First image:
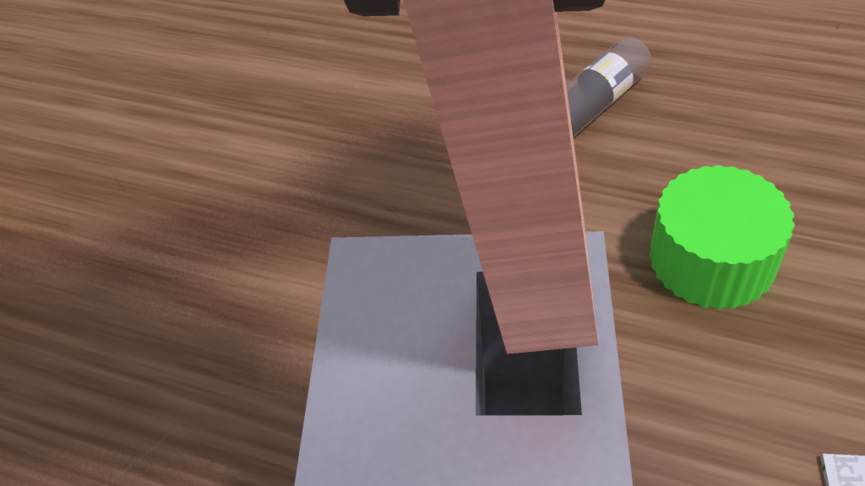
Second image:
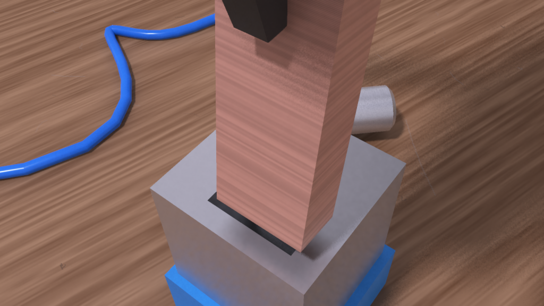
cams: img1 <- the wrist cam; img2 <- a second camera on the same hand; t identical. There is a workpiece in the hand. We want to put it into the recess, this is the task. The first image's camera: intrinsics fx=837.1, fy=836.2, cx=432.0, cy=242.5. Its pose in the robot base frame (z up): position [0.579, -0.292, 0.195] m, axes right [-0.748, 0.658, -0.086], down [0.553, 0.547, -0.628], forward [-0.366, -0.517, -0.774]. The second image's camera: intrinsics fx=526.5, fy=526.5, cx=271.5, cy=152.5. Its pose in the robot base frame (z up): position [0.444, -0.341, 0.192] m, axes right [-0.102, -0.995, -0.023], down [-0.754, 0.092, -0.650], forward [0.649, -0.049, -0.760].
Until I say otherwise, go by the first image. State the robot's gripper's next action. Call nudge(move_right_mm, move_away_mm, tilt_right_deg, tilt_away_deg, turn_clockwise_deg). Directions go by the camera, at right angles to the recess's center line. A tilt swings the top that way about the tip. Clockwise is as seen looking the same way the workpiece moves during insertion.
nudge(-3.4, -5.7, 8, 0, 1)
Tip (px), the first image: [547, 283]
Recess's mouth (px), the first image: [525, 338]
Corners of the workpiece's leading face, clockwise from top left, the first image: [503, 228], [583, 218], [598, 346], [507, 355]
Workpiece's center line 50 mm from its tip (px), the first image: [497, 35]
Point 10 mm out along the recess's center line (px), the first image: [525, 304]
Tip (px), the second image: [274, 208]
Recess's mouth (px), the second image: [266, 206]
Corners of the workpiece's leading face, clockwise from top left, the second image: [216, 199], [251, 169], [332, 217], [300, 253]
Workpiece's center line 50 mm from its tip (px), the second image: [292, 32]
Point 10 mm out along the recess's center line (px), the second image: [265, 183]
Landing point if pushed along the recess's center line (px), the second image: [274, 225]
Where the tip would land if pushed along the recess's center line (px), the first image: [546, 310]
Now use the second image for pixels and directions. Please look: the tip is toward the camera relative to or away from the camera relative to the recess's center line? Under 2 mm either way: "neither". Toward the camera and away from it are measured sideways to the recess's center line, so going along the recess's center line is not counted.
Toward
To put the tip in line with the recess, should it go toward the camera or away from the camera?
Away
